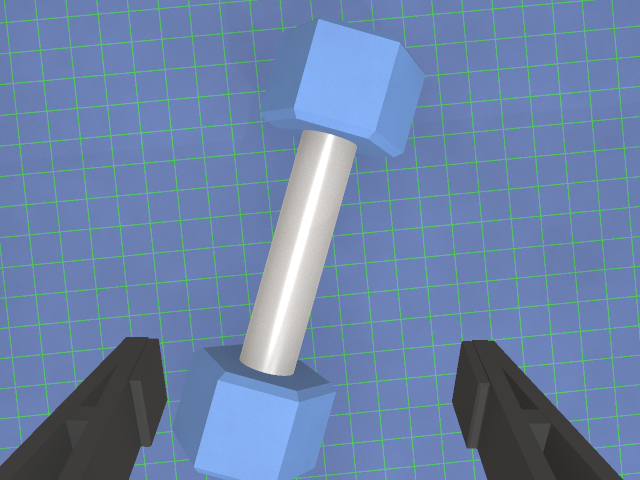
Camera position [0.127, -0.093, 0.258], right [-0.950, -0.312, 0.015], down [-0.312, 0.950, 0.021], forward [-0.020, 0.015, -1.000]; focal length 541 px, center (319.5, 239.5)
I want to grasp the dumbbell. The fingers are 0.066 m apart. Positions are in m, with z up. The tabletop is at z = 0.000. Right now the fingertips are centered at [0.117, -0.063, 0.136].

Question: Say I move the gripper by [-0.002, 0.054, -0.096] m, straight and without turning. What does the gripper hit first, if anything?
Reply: The dumbbell

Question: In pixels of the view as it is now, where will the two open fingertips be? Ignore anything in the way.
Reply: [192, 434] and [355, 435]

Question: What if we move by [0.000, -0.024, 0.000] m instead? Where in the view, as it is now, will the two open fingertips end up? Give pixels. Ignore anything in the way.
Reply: [196, 267] and [489, 270]

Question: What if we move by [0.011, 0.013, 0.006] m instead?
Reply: [87, 419] and [396, 421]

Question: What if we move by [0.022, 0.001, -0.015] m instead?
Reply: [97, 329] and [359, 332]
